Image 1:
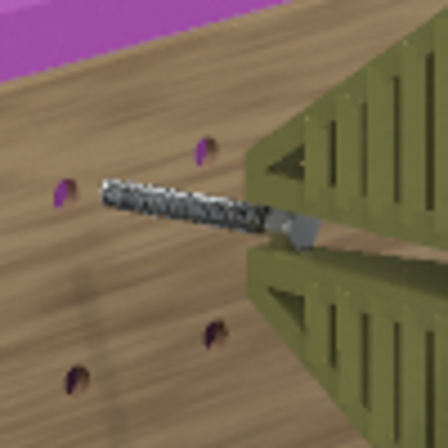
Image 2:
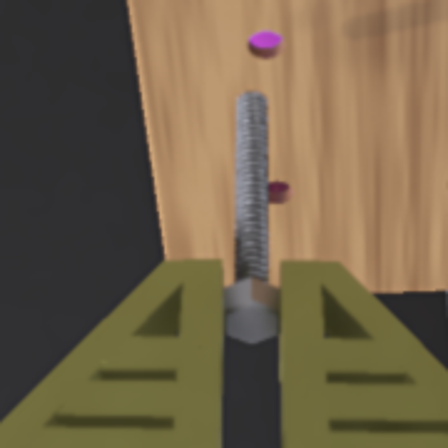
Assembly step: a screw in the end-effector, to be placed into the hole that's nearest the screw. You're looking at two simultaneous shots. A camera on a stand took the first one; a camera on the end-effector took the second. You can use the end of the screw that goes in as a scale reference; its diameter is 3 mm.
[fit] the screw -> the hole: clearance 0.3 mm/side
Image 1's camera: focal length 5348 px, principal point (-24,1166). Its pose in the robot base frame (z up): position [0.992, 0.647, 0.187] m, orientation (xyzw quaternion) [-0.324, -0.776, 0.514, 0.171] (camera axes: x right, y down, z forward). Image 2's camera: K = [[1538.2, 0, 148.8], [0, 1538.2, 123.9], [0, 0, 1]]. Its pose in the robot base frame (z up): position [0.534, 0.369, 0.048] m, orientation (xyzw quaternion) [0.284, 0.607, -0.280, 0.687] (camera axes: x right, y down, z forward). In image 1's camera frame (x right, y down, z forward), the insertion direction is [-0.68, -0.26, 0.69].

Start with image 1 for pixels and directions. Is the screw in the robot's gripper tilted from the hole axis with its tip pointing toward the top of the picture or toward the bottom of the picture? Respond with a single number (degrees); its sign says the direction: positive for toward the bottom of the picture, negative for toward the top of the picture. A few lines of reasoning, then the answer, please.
Tip at (109,193)
20 mm back along its center line: (252,218)
If it were straight, that would be at (251,221)
The difference has a component of 2.9 px toward the top of the picture
At about 10.4 px/mm, that's 2.9 / 10.4 = 0.3 mm
Its rear end leans asin(0.3 / 20) = 1° that way, so its tip points toward the bottom of the picture
Answer: 1
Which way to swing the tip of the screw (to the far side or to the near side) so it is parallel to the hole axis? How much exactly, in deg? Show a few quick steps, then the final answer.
Tip at (109,193)
20 mm back along its center line: (252,218)
If it were straight, that would be at (251,221)
The difference has a component of 0.8 px to the far side
At about 7.02 px/mm, that's 0.8 / 7.02 = 0.1 mm
Its rear end leans asin(0.1 / 20) = 0° that way
Answer: 0°
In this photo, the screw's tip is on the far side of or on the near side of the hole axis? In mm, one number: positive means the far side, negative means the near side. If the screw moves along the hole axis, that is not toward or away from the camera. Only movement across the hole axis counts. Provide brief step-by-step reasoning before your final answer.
Image 1: tip at (109,193), hole at (65,195)
Image 2: tip at (252,101), hole at (265,45)
Let g be the gap along the axis, d the offset away from image 1's camera, and s the offset downward in image 1
s ≈ -1.1 mm
In image 1 it looks 4.2 mm out along the axis: 0.7 g + 0.71 d = 4.2
In image 2 it looks 5.2 mm out along the axis: 0.64 g - 0.73 d + 0.24 s = 5.2
Solving: g = 7.2 mm, d = -1.2 mm
Answer: -1.2
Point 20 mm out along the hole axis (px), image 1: (205,223)
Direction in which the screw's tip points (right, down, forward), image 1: [-0.69, -0.25, 0.68]
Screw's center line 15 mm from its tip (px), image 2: (251,217)
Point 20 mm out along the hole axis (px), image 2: (269,194)
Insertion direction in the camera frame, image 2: [0.04, -0.68, 0.73]
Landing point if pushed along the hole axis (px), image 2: (251,51)
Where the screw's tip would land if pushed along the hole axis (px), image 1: (60,183)
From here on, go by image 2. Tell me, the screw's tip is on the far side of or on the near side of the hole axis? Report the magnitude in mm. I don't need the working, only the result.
0.8 mm to the far side
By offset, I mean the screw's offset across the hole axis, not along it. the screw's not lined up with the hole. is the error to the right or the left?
to the left
